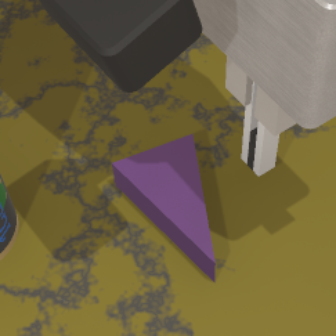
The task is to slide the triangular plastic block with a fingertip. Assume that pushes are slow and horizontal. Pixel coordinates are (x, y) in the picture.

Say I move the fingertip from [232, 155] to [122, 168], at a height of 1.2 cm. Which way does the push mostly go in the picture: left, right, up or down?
left

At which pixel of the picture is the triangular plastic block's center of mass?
[172, 195]

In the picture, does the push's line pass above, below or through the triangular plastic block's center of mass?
Above it

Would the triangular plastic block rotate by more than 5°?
Yes
